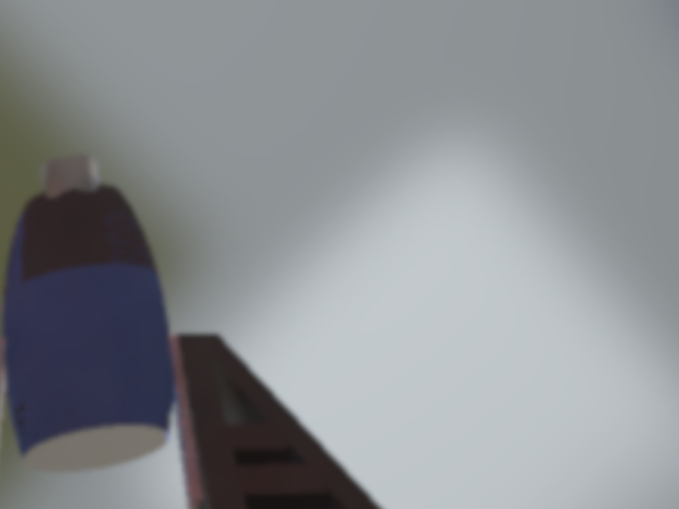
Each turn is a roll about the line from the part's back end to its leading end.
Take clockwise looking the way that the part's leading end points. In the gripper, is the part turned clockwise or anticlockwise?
anticlockwise
